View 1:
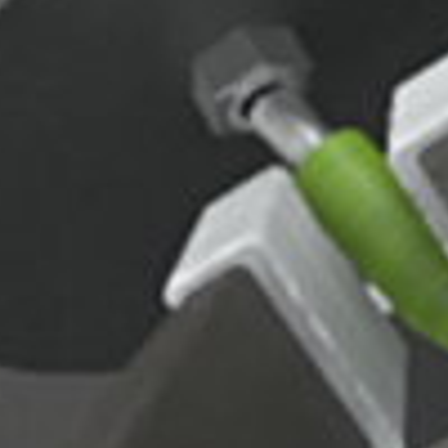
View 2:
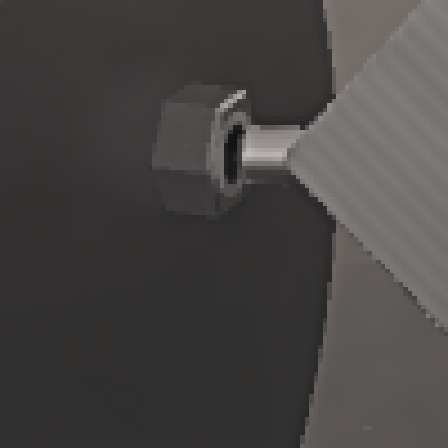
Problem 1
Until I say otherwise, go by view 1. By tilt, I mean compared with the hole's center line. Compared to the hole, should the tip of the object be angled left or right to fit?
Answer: Right.
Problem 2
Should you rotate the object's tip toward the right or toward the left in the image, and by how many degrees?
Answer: Toward the right, 11°
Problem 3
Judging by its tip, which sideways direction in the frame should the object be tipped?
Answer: Right
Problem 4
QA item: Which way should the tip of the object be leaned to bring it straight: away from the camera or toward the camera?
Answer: The tip should be leaned 3° toward the camera.
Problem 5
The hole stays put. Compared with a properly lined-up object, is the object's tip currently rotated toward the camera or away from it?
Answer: The tip is rotated 3° away from the camera.
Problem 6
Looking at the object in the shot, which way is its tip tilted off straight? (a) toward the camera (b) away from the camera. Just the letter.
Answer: b
